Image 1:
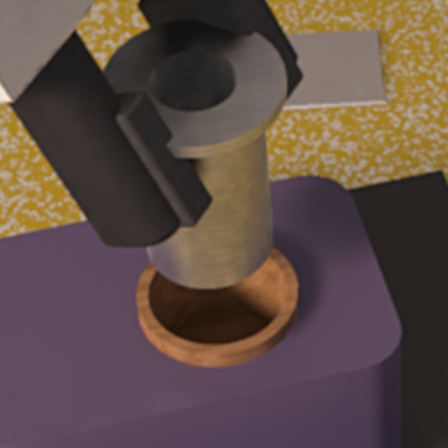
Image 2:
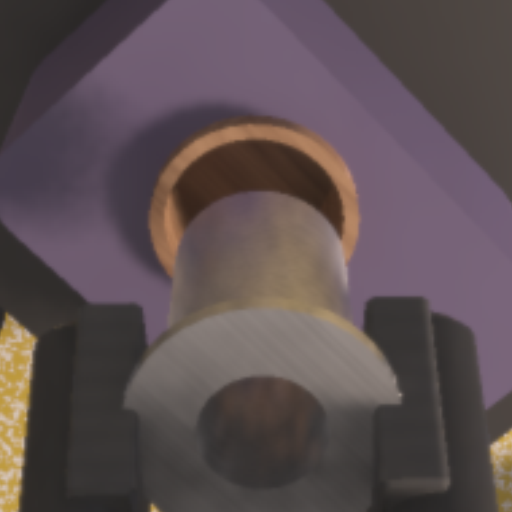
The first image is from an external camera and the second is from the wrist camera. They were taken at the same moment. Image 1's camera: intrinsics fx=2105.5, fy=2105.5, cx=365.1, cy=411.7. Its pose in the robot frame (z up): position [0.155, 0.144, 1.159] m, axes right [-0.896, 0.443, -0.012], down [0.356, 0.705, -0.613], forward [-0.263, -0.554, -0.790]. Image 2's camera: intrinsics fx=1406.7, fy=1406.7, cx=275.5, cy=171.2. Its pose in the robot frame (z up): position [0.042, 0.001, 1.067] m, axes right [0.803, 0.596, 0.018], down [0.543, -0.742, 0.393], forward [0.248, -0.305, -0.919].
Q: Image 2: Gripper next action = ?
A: It's lined up and straight, so guide it straight in.
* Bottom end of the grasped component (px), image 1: x=209, y=240
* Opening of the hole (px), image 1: x=217, y=291
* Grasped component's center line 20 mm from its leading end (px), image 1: x=199, y=143
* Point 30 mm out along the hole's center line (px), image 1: x=202, y=150
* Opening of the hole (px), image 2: x=254, y=222
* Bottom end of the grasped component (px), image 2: x=259, y=268
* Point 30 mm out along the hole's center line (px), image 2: x=256, y=353
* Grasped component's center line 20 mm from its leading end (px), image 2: x=261, y=363
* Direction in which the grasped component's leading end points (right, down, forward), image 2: [-0.02, -0.39, 0.92]
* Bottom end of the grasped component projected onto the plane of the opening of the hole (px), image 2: x=259, y=222
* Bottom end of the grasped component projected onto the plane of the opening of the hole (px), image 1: x=215, y=294
